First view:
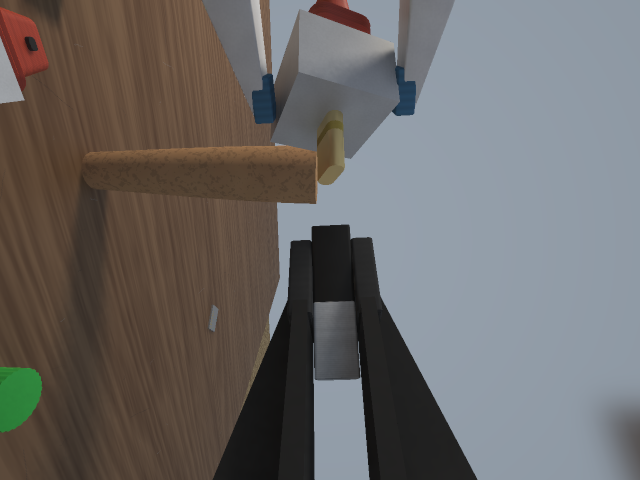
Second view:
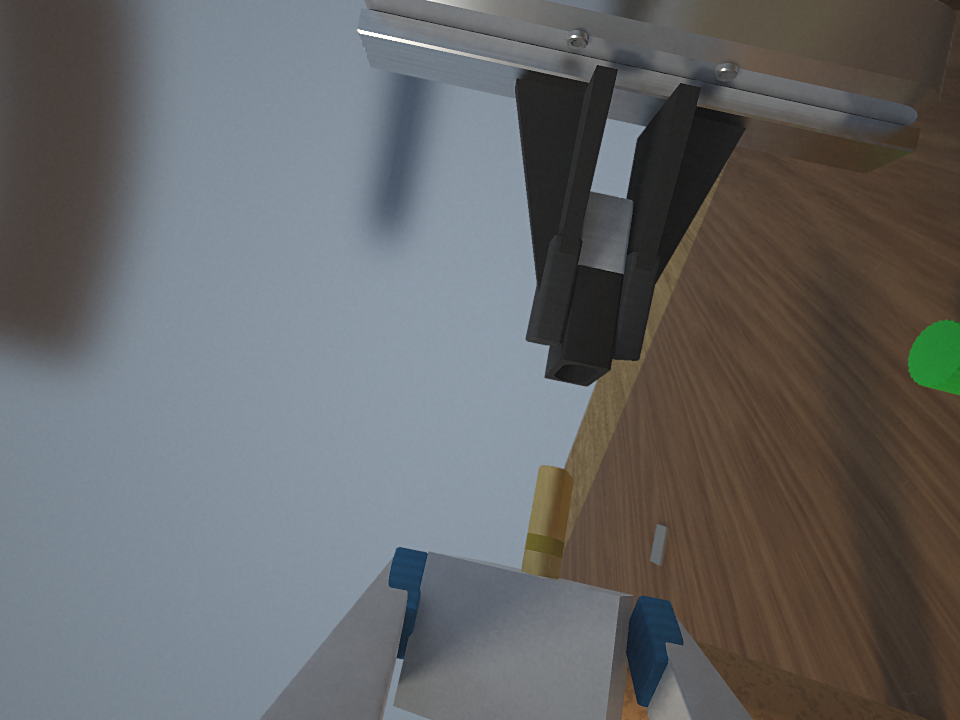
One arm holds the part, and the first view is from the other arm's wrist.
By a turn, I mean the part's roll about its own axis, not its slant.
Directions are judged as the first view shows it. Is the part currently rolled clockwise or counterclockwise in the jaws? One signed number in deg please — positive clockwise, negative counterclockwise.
24
